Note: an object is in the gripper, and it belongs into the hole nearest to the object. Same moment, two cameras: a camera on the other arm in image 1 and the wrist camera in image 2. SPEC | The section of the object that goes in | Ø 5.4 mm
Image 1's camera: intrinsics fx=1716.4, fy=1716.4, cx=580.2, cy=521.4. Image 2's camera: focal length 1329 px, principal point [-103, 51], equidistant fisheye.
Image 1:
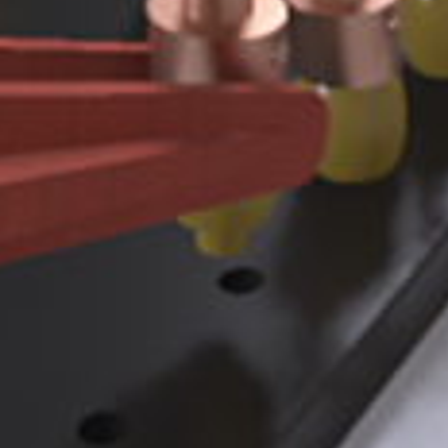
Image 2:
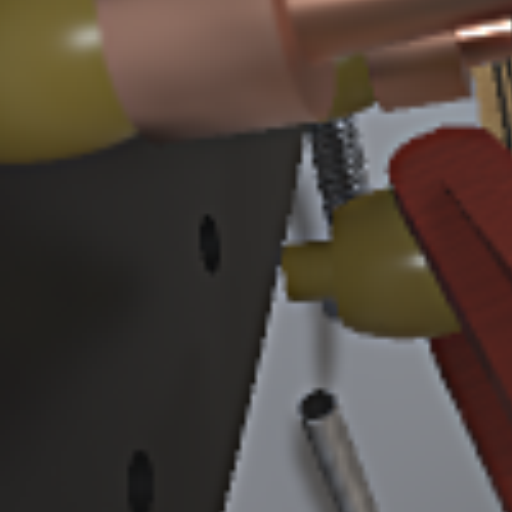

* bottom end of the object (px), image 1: [221, 244]
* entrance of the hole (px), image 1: [241, 280]
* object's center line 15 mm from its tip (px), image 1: [219, 124]
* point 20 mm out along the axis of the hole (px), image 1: [220, 129]
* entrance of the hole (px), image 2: [210, 244]
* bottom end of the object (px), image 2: [287, 273]
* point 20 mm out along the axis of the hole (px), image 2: [418, 218]
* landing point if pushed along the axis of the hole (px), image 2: [204, 282]
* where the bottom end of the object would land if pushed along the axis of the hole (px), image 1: [230, 302]

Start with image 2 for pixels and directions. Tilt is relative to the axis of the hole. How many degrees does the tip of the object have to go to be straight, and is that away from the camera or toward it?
6°, away from the camera

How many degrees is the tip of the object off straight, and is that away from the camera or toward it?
6°, toward the camera

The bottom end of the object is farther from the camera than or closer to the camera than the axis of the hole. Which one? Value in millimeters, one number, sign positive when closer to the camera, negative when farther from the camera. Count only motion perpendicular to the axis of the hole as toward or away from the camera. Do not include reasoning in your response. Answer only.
2.5

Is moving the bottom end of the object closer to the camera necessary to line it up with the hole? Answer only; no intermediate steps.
no
